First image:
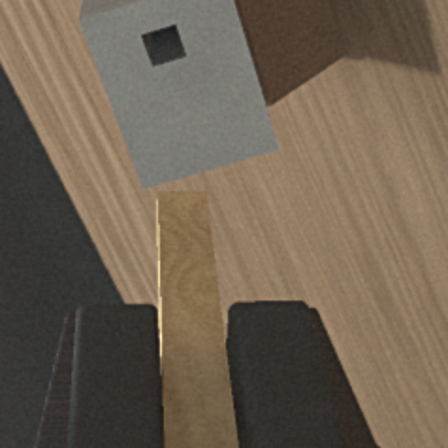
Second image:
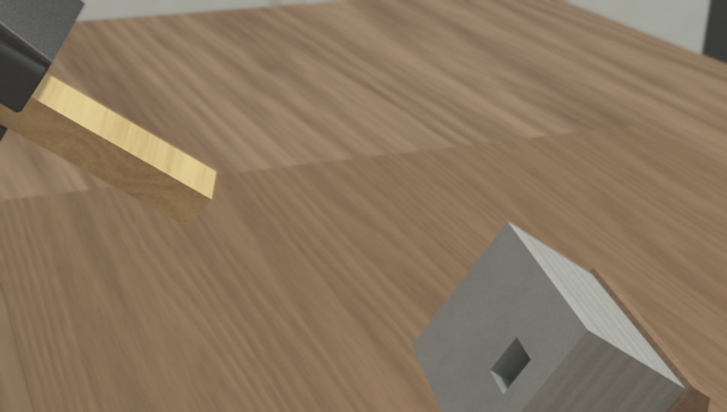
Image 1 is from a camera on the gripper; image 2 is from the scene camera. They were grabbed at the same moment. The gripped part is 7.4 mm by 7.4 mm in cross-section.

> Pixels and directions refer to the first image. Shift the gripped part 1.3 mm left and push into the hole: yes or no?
No. Twist the gripped part 18 degrees counterclockwise, as seen from its rear end. Then make that move, and guide it straight in.
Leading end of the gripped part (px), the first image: [181, 212]
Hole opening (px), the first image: [163, 45]
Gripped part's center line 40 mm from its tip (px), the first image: [196, 424]
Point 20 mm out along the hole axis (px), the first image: [166, 83]
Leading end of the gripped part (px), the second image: [201, 199]
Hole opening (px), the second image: [510, 365]
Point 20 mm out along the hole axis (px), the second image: [427, 318]
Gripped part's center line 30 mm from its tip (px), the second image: [37, 106]
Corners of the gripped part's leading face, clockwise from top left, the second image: [216, 171], [211, 199], [187, 227], [192, 199]
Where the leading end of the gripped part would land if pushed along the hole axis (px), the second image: [505, 370]
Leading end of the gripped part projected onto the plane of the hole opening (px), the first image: [169, 43]
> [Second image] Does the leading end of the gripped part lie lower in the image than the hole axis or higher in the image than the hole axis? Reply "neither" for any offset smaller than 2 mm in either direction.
neither
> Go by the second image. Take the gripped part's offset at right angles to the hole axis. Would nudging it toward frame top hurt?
No
